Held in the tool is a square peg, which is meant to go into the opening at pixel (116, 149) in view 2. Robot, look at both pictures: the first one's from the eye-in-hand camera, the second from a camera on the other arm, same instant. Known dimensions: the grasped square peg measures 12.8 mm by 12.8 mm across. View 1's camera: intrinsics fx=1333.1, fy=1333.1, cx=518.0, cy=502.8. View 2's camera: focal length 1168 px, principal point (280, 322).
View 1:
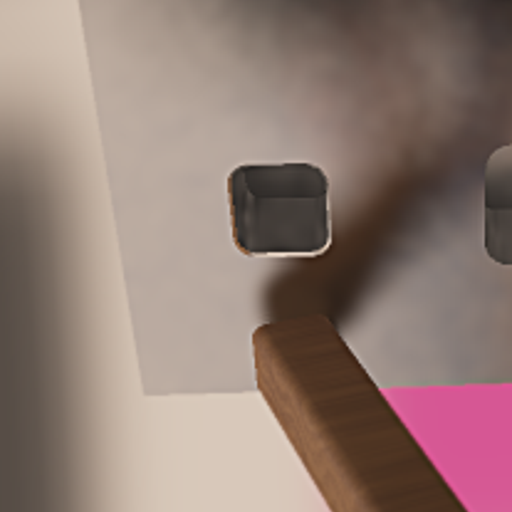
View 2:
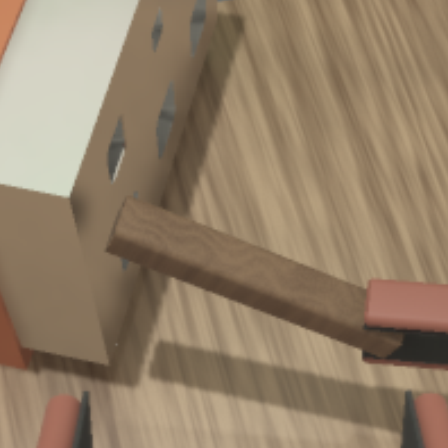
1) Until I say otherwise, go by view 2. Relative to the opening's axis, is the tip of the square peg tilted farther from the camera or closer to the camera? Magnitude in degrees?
16 degrees closer

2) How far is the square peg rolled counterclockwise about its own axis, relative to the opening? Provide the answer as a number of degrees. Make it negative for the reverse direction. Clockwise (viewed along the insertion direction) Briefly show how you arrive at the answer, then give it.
Across its tip, its midline runs from (108, 243) to (122, 202)
Matched to the opening, that would run from (108, 243) to (122, 202)
So it's rolled about 0°
So: 0

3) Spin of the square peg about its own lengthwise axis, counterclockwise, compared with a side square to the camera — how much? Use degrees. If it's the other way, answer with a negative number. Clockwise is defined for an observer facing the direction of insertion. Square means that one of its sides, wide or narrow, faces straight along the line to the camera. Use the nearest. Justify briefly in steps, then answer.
Across its tip, its midline runs from (108, 243) to (122, 202)
Square to the camera, that would run from (107, 246) to (124, 200)
So it's rolled about 29° clockwise
So: -29

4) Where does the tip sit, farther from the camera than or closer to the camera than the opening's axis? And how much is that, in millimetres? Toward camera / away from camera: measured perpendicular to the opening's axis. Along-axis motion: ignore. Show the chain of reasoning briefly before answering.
View 2: tip at (115, 223), opening at (116, 149)
View 1: tip at (292, 353), opening at (280, 211)
Let g be the gap along the axis, d the offset away from view 2's camera, and s the offset downward in view 2
s ≈ 18.9 mm
In view 2 it looks 3.0 mm out along the axis: 0.97 g + 0.23 d - 0.01 s = 3.0
In view 1 it looks 4.2 mm across the axis (right is positive): 0.75 d + 0.66 s = 4.2
Solving: g = 5.9 mm, d = -11.0 mm
So: 11.0 mm closer

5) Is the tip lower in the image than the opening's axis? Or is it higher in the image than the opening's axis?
lower

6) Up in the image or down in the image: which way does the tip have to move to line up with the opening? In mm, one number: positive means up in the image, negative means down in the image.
+18.9

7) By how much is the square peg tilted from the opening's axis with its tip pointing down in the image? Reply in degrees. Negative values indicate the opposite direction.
-10

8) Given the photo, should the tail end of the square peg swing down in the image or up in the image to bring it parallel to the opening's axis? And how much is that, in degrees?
10 degrees up
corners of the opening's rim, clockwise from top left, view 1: (228, 167), (324, 166), (329, 252), (238, 254)
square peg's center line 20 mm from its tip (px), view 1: (333, 415)
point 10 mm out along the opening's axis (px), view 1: (277, 238)
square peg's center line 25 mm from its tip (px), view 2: (205, 258)
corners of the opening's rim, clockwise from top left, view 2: (121, 111), (126, 143), (112, 186), (106, 155)
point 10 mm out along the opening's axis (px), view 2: (153, 156)
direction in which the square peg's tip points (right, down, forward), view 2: [-0.91, -0.35, -0.23]
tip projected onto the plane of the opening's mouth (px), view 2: (93, 218)
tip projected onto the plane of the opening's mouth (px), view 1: (294, 336)
